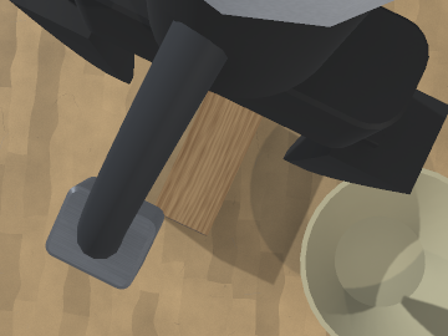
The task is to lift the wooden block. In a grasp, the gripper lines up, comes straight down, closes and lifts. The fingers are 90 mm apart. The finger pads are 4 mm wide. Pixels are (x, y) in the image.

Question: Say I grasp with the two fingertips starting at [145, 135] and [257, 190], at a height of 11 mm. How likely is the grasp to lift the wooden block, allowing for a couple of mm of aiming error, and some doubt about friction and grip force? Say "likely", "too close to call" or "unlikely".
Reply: likely
